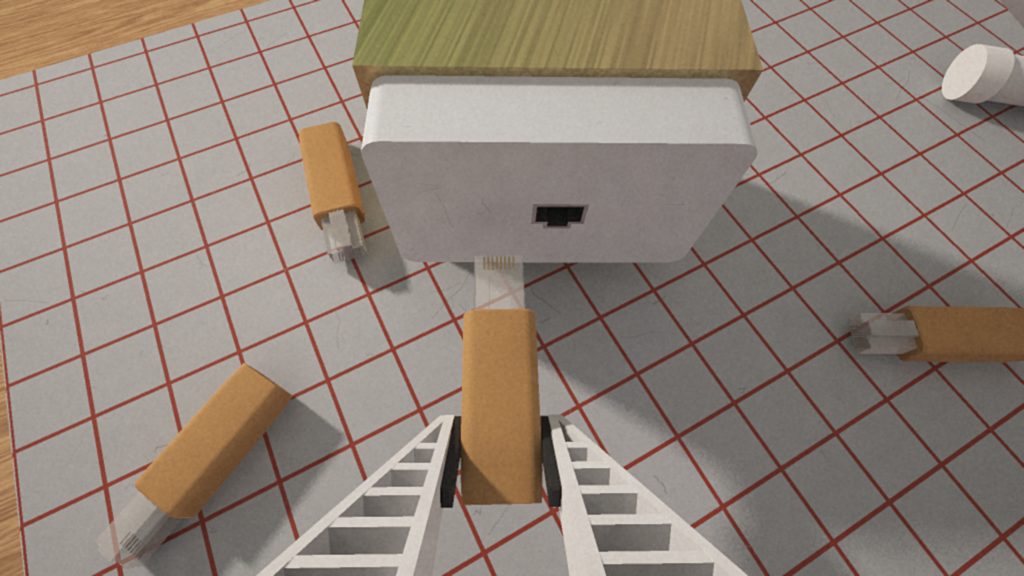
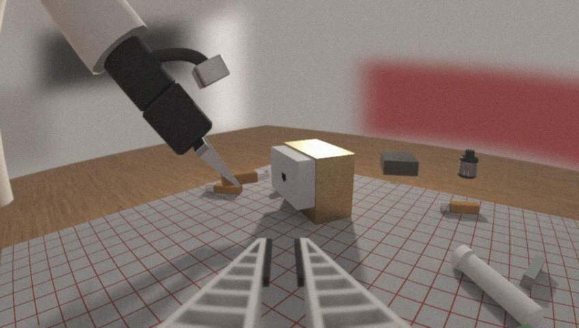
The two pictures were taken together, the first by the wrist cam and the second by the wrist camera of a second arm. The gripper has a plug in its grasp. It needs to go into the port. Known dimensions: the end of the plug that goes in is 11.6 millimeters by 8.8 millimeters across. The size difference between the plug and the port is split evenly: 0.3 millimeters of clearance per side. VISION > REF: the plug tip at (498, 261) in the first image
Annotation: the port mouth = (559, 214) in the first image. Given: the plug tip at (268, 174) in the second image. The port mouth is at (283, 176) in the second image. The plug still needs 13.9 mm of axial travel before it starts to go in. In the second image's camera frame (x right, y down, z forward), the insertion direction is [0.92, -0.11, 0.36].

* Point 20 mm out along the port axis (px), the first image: (563, 283)
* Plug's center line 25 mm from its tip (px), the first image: (500, 359)
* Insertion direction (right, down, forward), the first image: [-0.01, -0.91, 0.42]
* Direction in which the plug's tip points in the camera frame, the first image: [-0.02, -0.91, 0.42]
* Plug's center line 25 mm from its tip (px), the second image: (247, 176)
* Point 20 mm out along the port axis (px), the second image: (267, 178)
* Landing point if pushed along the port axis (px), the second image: (279, 172)
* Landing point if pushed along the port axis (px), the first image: (499, 213)
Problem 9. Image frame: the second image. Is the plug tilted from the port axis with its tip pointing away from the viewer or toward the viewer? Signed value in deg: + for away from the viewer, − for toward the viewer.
1
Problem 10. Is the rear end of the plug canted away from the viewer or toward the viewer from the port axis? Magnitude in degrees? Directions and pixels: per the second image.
1° toward
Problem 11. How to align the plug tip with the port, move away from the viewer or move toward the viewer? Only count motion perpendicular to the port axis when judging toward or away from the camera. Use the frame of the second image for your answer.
Toward
